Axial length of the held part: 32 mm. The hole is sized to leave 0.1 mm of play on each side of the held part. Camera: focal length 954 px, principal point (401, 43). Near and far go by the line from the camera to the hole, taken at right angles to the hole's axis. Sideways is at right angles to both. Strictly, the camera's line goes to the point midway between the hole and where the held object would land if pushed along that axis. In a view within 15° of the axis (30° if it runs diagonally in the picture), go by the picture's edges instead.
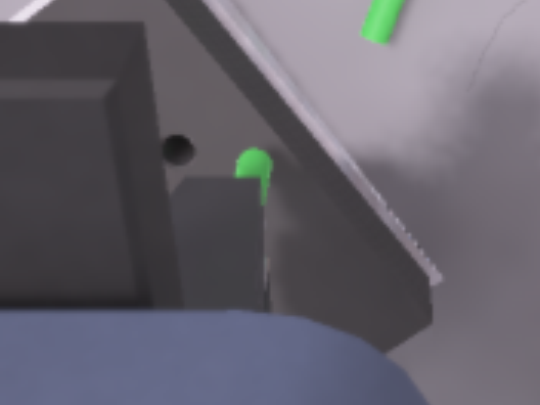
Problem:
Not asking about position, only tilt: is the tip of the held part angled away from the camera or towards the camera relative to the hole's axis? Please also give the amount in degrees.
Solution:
Unclear from this view: probably between 28 degrees towards and 13 degrees away. A closer look or another angle would help.

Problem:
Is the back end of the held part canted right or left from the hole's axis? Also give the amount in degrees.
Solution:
Can't tell exactly from this view: somewhere between 17 degrees left and 20 degrees right. I'd look again from closer, or from another side.

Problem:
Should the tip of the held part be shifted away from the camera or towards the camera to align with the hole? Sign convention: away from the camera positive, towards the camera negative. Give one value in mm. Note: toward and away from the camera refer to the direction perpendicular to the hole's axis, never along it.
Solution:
5.2

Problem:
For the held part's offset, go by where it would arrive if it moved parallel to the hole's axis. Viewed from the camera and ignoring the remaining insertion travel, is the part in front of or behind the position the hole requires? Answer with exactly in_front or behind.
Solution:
in_front

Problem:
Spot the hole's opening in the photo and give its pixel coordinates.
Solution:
(177, 151)

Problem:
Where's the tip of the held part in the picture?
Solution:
(255, 162)

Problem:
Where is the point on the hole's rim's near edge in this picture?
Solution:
(183, 137)

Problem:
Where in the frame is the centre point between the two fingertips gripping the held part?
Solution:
(230, 239)

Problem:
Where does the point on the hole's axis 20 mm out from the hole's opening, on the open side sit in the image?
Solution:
(142, 216)

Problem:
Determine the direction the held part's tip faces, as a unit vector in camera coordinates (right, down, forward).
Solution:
[-0.01, -0.49, 0.87]
